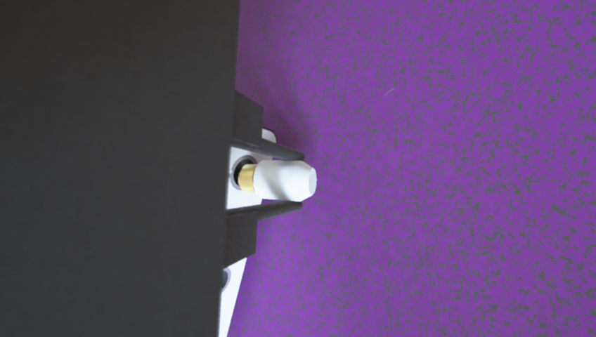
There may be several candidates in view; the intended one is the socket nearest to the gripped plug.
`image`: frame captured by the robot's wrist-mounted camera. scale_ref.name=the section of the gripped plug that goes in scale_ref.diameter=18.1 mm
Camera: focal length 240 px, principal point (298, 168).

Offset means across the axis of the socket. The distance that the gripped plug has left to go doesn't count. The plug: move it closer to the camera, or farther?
Farther
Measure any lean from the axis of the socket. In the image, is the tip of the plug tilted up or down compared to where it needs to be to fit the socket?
down
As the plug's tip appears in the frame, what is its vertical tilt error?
Tip tilted down
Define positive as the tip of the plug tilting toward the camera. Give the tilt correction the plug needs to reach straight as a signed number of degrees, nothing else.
-10
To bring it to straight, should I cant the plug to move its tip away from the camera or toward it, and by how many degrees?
Tip away from the camera, 10°
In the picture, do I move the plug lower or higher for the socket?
Move it higher in the picture.
